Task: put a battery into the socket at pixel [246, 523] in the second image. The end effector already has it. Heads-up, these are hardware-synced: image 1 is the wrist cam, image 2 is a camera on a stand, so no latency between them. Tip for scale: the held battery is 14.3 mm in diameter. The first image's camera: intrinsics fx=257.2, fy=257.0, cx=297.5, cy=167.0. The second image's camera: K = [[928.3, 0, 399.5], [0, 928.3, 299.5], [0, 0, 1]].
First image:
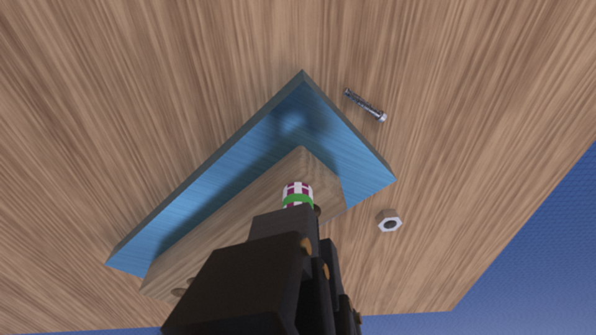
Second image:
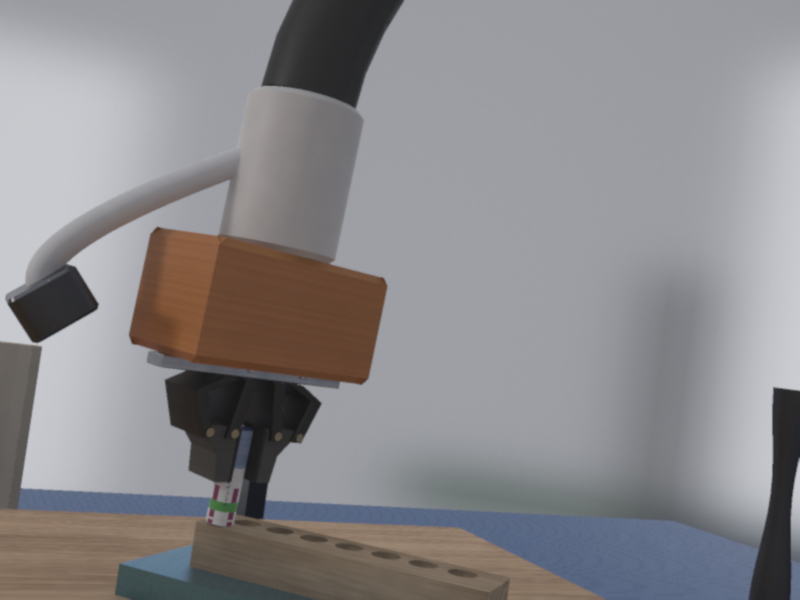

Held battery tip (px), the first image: (297, 191)
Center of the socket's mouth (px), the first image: (307, 212)
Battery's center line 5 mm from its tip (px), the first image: (297, 199)
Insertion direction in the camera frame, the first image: [-0.04, -0.63, 0.78]
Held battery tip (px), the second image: (219, 522)
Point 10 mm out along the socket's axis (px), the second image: (249, 504)
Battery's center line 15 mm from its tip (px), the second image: (225, 494)
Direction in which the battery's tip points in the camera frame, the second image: [-0.20, 0.98, -0.03]
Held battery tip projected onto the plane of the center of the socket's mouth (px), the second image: (219, 524)
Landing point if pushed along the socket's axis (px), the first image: (297, 190)

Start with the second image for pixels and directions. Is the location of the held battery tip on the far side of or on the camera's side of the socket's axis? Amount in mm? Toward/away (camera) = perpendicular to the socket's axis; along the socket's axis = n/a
Camera's side, 9.3 mm

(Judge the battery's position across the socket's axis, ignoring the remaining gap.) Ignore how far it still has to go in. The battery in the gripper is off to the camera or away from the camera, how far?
To the camera, 9.3 mm.

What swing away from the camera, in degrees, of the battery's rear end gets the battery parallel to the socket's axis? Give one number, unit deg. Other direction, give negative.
2

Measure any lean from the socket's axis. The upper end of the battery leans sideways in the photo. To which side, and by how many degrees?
Right, 4°

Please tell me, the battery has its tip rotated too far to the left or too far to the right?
Too far to the left.
